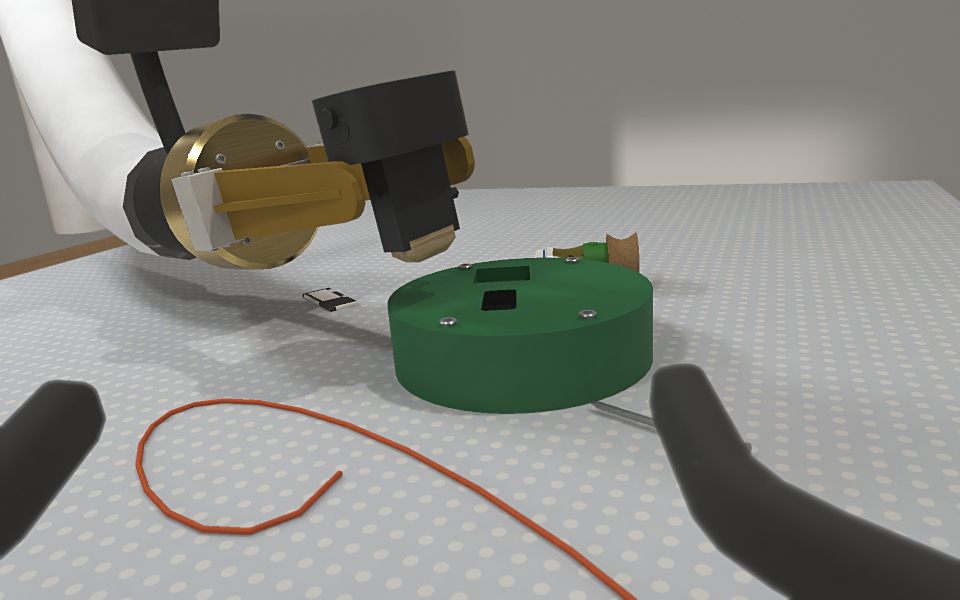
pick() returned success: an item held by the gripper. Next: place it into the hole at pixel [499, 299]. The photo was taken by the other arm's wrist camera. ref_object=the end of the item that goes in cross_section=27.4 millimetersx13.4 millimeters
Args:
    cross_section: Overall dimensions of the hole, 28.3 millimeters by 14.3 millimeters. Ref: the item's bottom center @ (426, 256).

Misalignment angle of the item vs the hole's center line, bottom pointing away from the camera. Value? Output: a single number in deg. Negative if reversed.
-1

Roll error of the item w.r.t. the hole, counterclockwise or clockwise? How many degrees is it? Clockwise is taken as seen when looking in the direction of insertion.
clockwise, 38°

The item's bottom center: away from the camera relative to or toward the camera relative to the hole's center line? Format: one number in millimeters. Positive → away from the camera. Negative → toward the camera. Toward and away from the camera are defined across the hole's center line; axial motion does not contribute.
6

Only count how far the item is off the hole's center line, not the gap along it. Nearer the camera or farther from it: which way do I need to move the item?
Nearer the camera.

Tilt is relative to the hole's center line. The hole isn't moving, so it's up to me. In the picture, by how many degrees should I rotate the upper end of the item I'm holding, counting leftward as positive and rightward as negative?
-8°

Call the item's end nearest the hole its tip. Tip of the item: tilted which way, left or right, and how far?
8° to the right
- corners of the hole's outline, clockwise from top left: (484, 291), (516, 289), (516, 309), (480, 311)
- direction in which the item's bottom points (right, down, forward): [0.21, 0.94, 0.28]
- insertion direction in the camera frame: [0.08, 0.95, 0.29]
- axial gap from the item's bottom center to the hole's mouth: 20 mm
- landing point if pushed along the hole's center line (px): (431, 301)
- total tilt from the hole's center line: 8°
